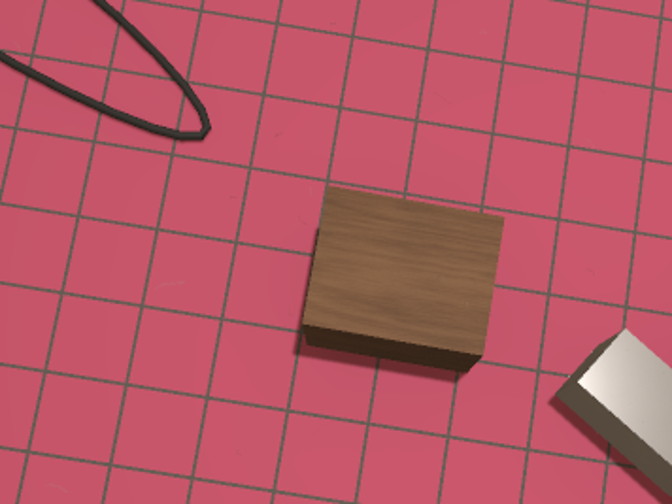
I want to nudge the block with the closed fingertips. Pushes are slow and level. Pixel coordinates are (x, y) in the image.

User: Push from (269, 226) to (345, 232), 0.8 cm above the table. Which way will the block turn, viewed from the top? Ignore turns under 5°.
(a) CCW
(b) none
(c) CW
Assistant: c
